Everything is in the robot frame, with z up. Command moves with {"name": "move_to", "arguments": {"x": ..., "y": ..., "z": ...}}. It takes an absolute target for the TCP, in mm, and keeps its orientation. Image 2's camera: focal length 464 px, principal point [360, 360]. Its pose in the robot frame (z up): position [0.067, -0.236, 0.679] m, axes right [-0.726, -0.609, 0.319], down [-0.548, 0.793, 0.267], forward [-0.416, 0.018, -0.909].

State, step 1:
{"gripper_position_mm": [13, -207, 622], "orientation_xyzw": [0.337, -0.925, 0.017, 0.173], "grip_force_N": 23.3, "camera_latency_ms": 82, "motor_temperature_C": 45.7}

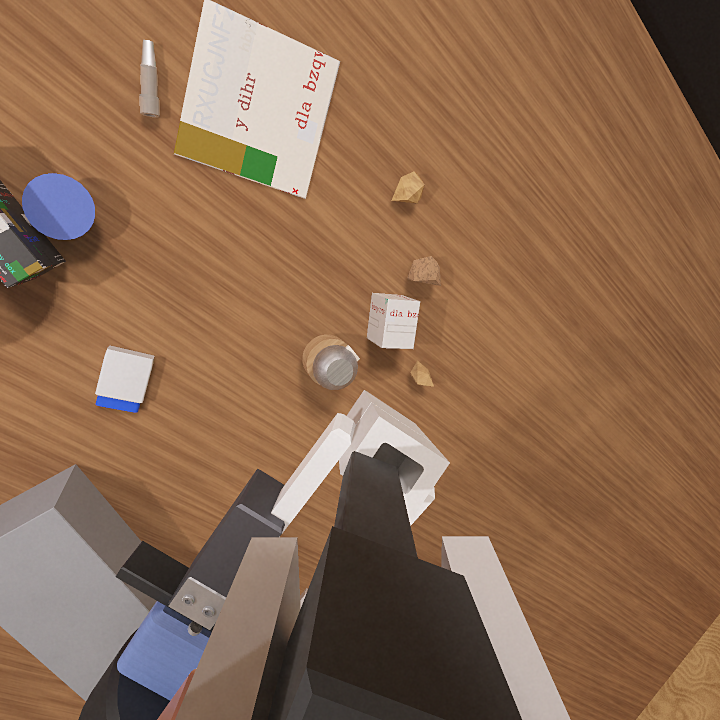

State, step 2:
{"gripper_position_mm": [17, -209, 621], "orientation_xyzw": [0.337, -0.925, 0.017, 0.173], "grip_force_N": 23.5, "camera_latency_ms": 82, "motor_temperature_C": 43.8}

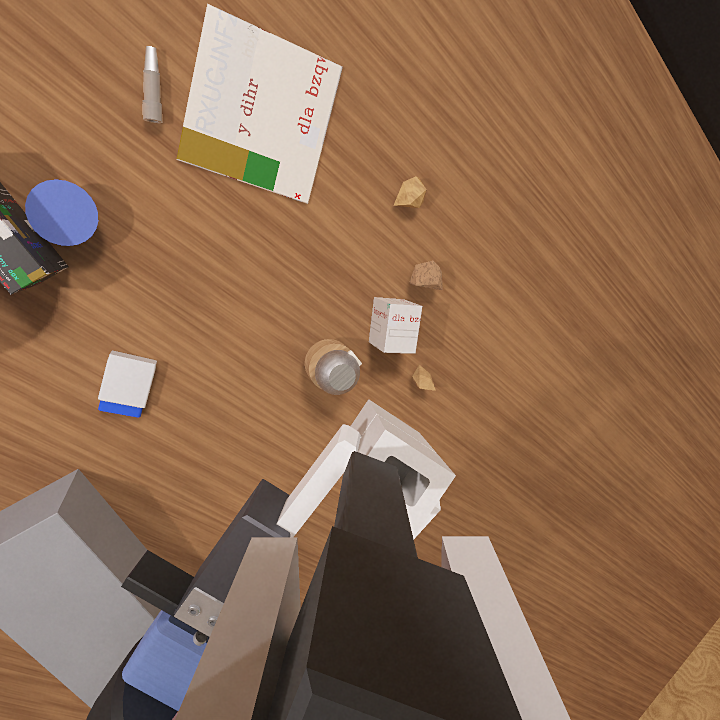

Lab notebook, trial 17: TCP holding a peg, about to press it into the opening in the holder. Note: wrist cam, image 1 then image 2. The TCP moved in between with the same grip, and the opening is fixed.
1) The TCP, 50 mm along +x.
{"name": "move_to", "arguments": {"x": 67, "y": -209, "z": 621}}
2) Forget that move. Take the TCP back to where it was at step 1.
{"name": "move_to", "arguments": {"x": 13, "y": -207, "z": 622}}
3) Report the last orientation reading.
[0.337, -0.925, 0.017, 0.173]
